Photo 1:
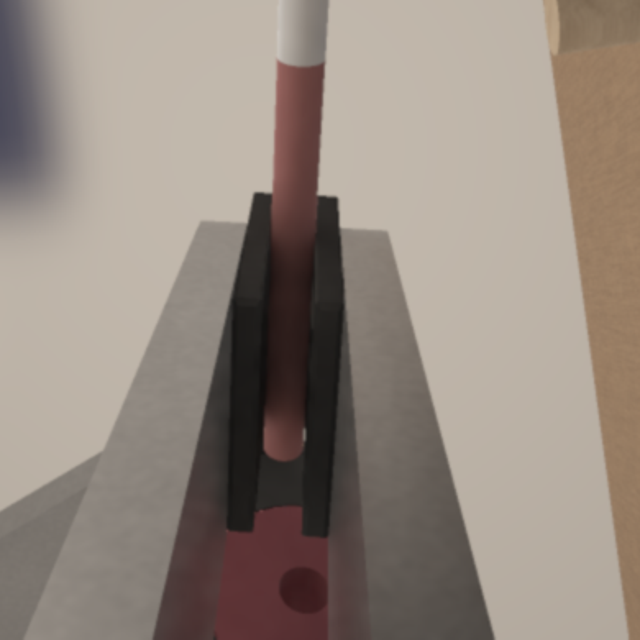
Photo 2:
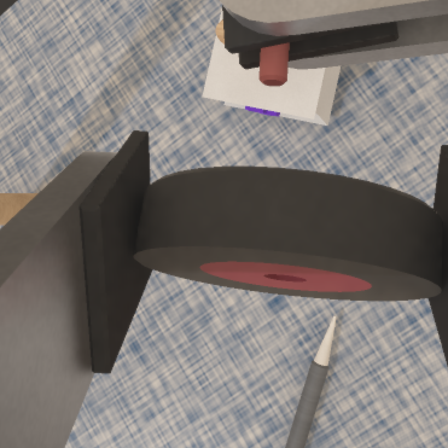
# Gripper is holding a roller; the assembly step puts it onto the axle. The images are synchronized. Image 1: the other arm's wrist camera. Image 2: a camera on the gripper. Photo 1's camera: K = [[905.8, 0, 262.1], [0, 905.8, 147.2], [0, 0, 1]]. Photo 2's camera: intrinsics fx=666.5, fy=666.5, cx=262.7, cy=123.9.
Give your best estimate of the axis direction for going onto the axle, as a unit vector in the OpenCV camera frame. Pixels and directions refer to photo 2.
[0.06, -0.96, 0.27]
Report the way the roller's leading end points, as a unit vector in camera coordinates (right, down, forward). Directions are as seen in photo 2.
[0.11, -0.93, 0.35]
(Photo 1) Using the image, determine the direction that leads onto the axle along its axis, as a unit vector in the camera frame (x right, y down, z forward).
[0.02, -0.90, -0.44]
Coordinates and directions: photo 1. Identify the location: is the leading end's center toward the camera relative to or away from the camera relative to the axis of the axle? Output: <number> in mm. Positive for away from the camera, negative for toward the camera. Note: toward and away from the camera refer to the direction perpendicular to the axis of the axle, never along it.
-3.0
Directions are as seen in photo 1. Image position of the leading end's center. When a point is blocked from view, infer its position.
(304, 589)
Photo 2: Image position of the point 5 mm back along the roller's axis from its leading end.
(288, 243)
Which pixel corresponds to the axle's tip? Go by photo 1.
(283, 450)
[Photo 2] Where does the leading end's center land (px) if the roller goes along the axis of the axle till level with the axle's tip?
(297, 89)
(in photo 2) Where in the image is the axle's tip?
(272, 83)
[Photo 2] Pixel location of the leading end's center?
(291, 209)
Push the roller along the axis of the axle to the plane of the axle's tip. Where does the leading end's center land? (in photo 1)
(312, 472)
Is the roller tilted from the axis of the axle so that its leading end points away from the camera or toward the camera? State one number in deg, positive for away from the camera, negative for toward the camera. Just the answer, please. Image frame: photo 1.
-2
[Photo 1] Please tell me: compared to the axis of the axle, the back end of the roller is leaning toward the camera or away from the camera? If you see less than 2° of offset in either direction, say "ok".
ok
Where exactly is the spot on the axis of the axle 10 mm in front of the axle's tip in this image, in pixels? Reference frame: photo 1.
(280, 514)
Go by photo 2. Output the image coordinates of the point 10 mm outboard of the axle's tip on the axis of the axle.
(269, 147)
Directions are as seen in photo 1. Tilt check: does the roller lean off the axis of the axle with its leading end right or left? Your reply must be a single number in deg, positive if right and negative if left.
5
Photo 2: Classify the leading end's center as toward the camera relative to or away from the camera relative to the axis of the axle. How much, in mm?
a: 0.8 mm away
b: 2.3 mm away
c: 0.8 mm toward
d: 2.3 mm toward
b
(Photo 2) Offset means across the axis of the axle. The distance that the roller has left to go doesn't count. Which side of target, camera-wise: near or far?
Far.
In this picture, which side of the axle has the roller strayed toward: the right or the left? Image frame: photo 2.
It has strayed toward the right.
